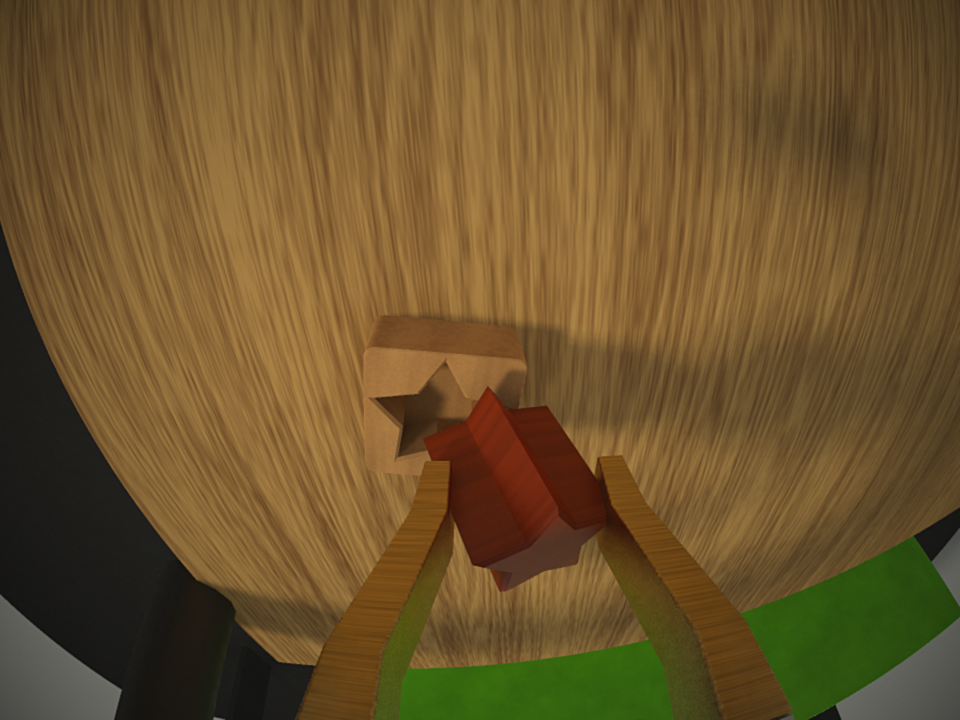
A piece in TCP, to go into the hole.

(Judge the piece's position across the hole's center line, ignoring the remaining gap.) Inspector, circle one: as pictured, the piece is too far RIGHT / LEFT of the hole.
Right
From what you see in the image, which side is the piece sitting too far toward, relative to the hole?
The right
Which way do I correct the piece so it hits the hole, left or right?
left
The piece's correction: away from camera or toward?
Toward the camera.
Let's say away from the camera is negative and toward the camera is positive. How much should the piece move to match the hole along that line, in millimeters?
+1.3 mm
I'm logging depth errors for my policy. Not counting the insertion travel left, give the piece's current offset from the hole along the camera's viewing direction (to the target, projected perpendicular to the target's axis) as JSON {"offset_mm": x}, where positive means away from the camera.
{"offset_mm": 1.3}
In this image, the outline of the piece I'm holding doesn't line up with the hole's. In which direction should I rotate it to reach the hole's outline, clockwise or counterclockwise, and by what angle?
Clockwise, 9°.
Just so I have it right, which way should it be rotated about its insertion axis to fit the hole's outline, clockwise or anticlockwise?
Clockwise
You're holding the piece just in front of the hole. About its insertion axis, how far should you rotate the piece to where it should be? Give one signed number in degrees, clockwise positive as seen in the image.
+9°
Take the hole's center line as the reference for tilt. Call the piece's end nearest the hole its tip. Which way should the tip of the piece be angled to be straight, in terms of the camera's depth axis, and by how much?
Away from the camera, 7°
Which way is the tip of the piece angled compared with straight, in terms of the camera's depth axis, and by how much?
Toward the camera, 7°
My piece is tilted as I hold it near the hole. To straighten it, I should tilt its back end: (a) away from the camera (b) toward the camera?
b
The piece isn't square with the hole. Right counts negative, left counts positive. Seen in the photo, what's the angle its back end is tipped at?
-17°
